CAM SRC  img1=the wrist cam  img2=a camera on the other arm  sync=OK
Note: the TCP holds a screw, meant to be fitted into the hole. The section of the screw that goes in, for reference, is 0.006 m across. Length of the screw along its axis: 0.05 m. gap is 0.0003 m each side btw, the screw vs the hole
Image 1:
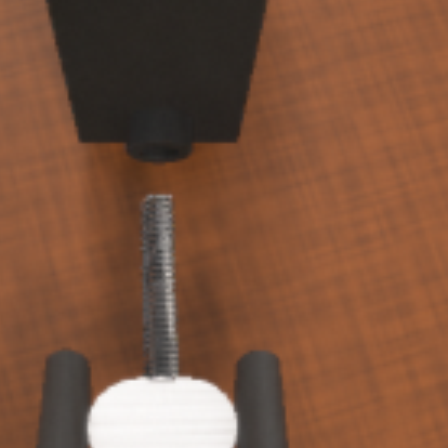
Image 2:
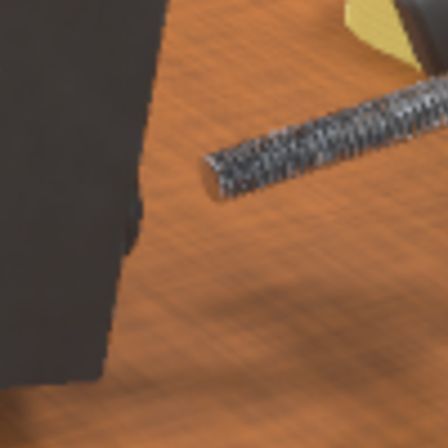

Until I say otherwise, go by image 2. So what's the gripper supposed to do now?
Tilt the screw's rear end 15° down in the image and 7° farther from the camera, pivoting on its leading end. Shift the screw 1.9 mm down in the image and 1.4 mm farther from the camera. Then push it straight in.
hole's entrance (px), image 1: [159, 153]
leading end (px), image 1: [157, 202]
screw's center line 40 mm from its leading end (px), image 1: [162, 416]
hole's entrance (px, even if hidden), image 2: [120, 202]
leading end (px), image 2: [209, 180]
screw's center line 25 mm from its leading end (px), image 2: [416, 111]
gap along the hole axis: 10.0 mm
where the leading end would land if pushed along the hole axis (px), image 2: [124, 185]
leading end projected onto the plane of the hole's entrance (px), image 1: [157, 148]
